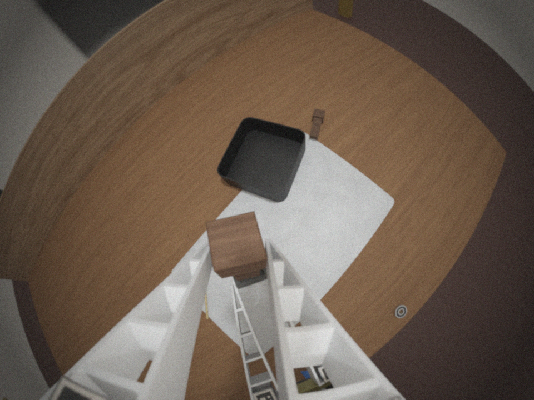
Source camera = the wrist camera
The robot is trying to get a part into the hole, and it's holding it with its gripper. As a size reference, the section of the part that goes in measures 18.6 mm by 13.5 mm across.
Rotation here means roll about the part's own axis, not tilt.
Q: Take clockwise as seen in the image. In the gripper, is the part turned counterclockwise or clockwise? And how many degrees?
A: counterclockwise, 13 deg
